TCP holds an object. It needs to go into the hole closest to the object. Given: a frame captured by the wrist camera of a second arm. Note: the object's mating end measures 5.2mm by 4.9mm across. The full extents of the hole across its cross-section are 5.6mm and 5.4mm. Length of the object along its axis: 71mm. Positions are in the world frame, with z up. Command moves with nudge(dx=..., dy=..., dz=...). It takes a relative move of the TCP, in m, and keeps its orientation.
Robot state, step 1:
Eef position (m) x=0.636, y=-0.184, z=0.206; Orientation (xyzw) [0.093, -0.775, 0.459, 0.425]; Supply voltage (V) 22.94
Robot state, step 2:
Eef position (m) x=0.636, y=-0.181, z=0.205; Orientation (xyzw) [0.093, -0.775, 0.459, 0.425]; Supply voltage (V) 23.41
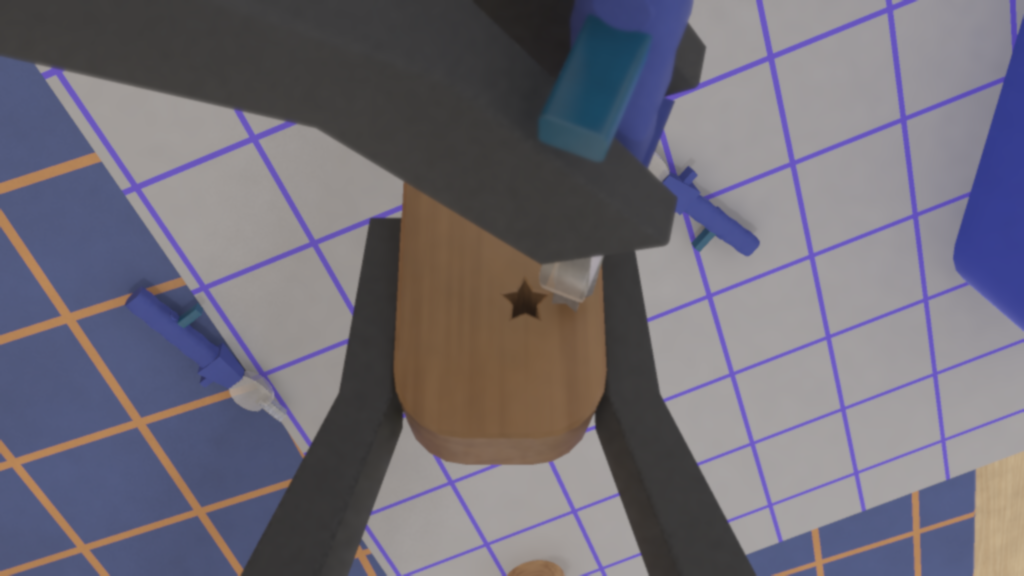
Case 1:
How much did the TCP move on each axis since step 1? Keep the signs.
x=0.000, y=0.003, z=-0.001
